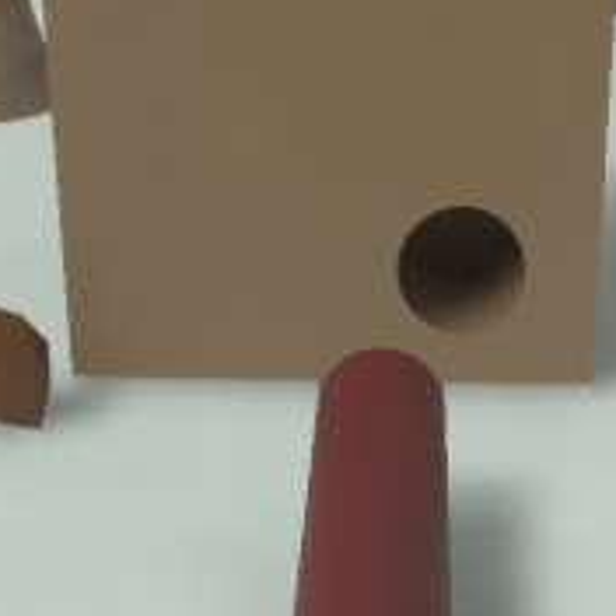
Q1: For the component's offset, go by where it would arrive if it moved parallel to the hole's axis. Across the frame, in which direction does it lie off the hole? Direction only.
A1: left
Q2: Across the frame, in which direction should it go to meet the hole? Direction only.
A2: right
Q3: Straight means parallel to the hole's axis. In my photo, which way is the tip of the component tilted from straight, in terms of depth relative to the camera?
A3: Toward the camera
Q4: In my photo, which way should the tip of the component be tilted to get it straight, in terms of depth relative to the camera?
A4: Away from the camera
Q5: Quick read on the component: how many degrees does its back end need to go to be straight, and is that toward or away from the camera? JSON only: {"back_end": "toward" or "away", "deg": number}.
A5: {"back_end": "toward", "deg": 3}
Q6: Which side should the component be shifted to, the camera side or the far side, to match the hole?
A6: The camera side, 2.1 mm.
